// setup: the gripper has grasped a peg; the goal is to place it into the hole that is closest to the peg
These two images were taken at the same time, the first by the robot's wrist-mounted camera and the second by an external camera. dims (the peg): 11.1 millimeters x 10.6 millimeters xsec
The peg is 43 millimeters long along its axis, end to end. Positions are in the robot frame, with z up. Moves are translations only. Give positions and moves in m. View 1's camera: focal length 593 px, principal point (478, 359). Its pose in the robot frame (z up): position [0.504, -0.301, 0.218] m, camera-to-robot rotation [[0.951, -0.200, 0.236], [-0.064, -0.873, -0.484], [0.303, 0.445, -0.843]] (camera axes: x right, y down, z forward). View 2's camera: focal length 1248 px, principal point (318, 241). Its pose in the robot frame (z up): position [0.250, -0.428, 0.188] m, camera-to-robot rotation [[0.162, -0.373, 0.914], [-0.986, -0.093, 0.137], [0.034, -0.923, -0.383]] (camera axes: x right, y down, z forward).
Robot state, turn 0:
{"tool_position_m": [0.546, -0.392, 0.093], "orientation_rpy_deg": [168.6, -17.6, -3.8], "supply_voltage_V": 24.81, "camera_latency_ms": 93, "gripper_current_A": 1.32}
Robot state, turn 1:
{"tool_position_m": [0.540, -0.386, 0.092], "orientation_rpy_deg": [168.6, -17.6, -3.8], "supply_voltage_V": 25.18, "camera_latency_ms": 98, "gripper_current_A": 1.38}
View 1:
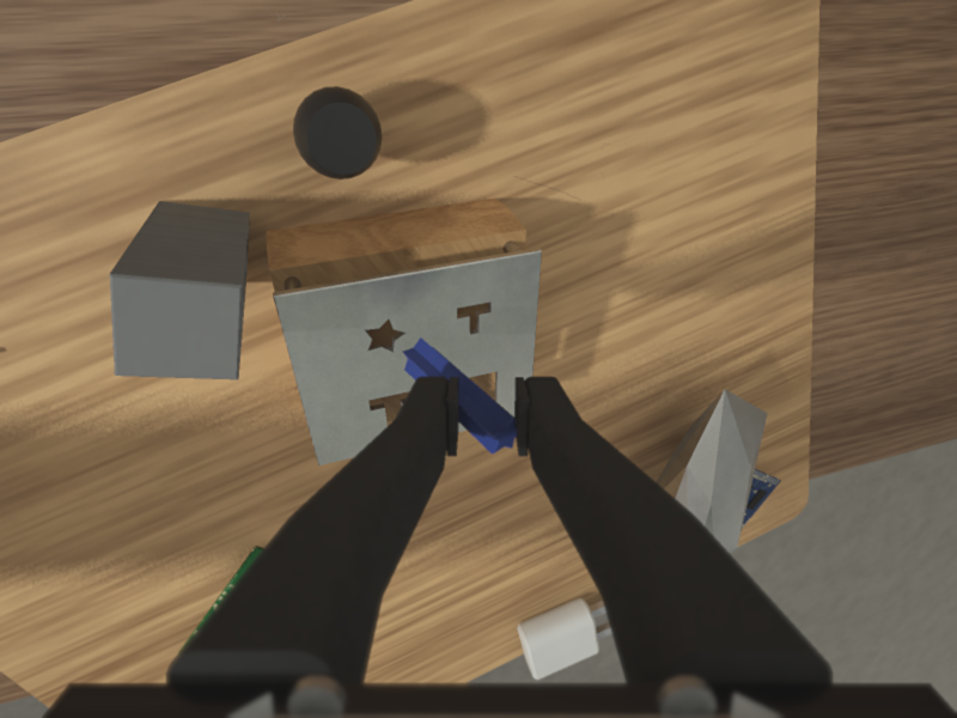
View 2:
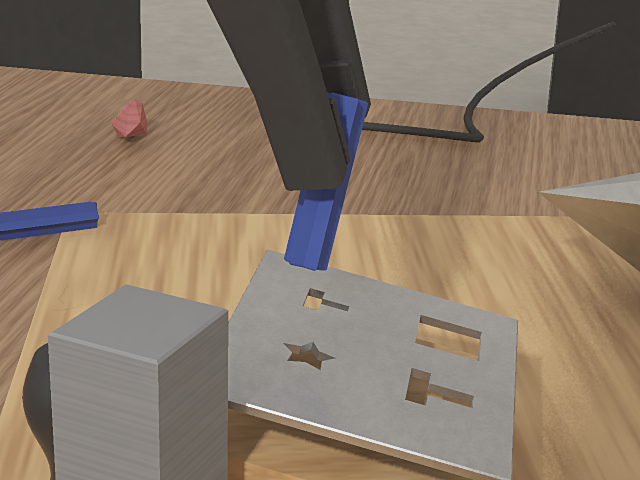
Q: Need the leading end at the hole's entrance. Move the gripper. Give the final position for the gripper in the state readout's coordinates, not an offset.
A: [0.534, -0.389, 0.071]
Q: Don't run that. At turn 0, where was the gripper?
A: [0.546, -0.392, 0.093]
